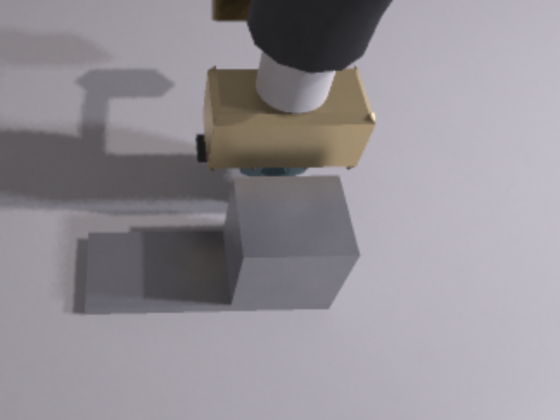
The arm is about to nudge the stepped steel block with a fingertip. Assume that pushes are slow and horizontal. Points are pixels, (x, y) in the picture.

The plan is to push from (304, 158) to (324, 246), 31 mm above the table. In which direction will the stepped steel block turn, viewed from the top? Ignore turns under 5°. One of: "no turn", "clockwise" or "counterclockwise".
clockwise
